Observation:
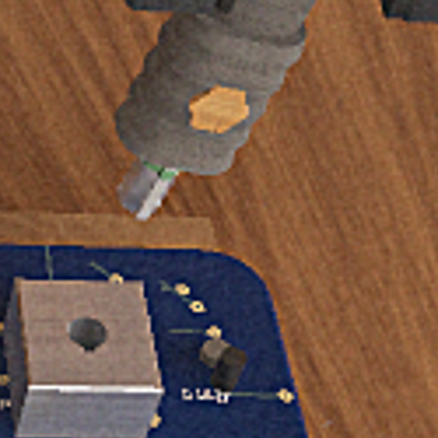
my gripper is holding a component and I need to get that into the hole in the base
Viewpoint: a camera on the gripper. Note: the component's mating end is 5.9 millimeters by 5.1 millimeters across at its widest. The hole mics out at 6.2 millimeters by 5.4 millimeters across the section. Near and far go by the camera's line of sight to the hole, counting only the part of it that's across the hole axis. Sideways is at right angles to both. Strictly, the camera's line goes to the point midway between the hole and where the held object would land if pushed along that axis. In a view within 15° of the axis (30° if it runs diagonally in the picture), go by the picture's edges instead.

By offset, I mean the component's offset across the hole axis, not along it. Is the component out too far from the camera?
No

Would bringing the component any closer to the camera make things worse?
Yes

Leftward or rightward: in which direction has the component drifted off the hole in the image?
Rightward

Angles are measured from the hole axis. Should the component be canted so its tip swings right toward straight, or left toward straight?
Right

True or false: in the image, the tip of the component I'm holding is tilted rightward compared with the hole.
False

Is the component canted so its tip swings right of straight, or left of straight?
Left

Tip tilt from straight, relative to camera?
4.4° toward the camera.

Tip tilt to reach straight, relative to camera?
4.4° away from the camera.
